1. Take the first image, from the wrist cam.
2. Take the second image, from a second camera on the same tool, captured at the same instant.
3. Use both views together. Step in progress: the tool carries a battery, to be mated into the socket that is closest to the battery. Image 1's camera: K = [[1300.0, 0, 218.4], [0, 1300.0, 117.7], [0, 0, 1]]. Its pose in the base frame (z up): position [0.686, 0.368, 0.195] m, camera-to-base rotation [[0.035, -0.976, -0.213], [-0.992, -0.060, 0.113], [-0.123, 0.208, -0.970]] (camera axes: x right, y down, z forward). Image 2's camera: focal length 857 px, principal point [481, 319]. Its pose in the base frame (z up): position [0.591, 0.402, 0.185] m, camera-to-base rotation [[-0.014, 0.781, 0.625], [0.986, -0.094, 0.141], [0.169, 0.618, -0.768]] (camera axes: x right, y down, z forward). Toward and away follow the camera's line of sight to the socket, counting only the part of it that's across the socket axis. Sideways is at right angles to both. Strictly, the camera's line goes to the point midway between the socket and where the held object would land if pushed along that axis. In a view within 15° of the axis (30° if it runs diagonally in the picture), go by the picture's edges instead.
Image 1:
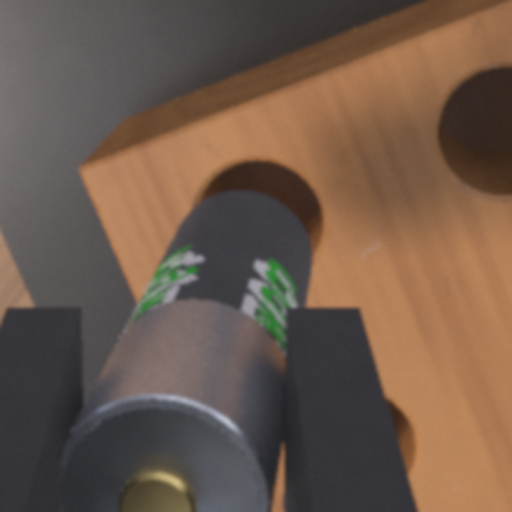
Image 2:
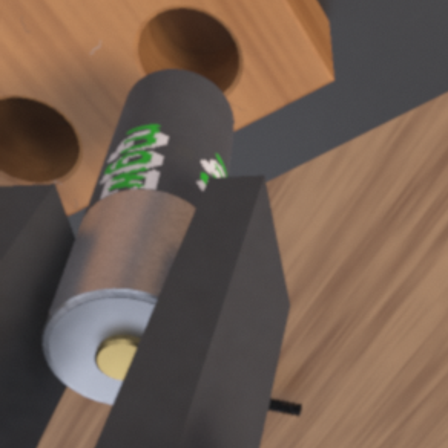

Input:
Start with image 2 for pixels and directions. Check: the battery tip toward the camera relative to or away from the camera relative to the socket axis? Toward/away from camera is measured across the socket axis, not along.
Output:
away
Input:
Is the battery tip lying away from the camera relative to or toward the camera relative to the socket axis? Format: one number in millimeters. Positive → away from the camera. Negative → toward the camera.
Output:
1
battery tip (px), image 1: [242, 257]
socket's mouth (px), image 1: [259, 223]
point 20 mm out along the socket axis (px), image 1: [240, 280]
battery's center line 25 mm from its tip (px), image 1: [210, 351]
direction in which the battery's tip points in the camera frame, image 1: [0.12, -0.21, 0.97]
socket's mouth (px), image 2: [189, 57]
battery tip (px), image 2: [180, 117]
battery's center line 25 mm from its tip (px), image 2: [158, 212]
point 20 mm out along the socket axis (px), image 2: [175, 115]
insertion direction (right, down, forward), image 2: [-0.17, -0.62, 0.77]
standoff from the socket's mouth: 17 mm
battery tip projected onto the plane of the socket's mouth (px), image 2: [192, 68]
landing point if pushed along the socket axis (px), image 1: [258, 209]
